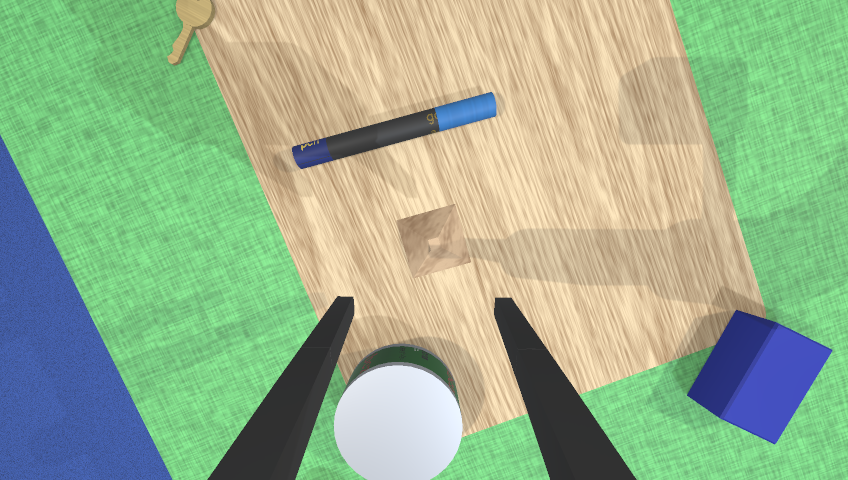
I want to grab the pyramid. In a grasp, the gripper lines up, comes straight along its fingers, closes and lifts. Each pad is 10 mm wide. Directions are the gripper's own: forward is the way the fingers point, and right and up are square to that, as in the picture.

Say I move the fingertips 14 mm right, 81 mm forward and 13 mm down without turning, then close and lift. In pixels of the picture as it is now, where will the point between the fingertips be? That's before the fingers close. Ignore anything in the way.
(444, 261)

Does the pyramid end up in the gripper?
No.
